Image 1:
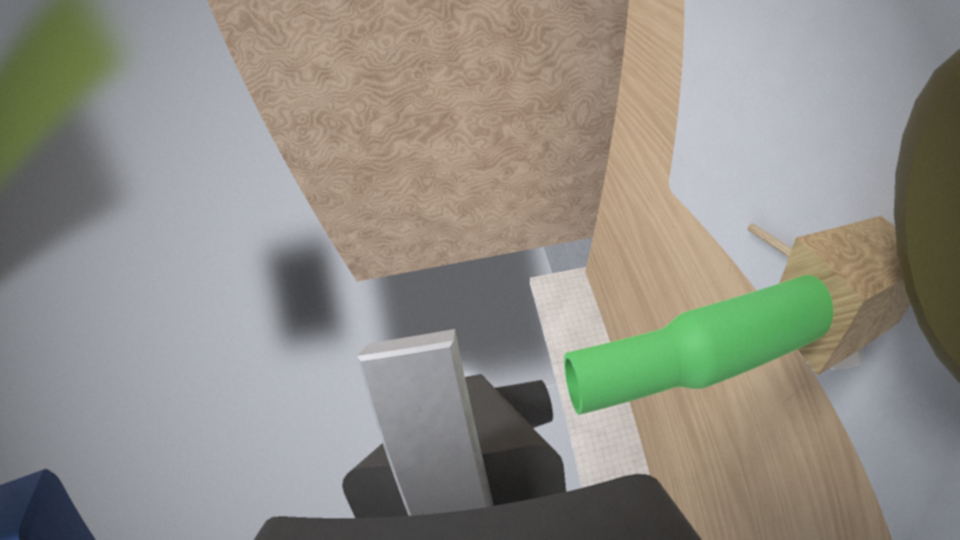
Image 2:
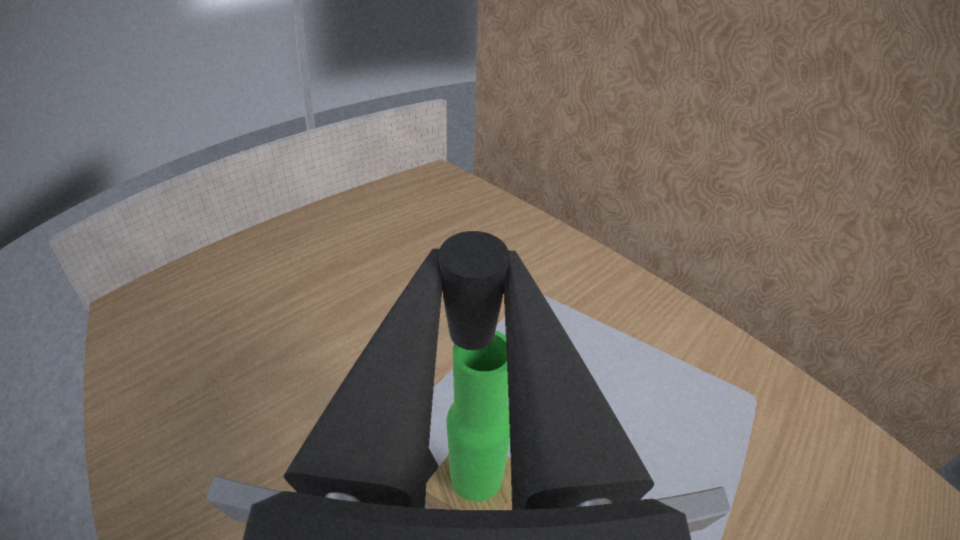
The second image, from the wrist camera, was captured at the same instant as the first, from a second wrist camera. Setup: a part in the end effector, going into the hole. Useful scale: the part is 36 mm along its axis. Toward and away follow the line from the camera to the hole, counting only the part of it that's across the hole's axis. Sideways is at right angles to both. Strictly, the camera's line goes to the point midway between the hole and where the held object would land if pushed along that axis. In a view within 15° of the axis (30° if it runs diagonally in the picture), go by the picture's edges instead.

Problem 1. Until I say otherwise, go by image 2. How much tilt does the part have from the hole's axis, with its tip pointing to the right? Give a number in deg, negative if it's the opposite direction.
-0.1

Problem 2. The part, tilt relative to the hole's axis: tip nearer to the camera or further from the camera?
Further
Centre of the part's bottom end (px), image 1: (545, 400)
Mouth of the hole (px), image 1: (572, 383)
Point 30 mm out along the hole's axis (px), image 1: (486, 401)
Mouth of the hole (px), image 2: (483, 351)
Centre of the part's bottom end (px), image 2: (472, 331)
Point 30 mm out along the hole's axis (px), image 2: (487, 287)
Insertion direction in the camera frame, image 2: [-0.03, 0.78, 0.62]
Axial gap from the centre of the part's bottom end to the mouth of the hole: 9.9 mm
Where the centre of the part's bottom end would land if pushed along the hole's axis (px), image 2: (471, 350)
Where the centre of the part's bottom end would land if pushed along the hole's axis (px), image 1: (573, 394)

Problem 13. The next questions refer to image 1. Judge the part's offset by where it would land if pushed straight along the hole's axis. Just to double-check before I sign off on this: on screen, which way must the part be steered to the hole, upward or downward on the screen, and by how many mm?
Upward, 3.8 mm

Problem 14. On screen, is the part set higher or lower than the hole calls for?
lower
